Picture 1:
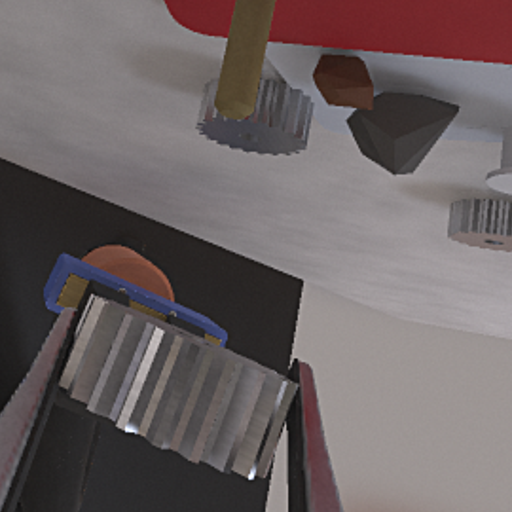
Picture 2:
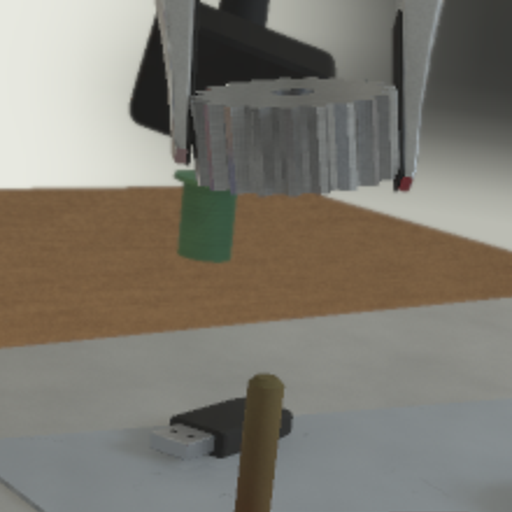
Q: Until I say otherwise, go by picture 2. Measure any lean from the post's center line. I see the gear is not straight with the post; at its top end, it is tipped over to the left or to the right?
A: It is tipped to the left.
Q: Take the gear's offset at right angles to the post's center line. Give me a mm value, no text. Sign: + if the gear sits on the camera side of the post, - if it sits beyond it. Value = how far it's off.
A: 3
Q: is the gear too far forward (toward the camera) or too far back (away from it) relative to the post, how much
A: too far forward, 3 mm
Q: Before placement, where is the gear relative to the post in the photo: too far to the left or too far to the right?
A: It's too far to the right.
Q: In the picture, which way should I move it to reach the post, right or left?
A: left
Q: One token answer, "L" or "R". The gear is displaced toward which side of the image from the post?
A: R
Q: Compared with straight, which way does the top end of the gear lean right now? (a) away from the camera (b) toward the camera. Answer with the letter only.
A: b
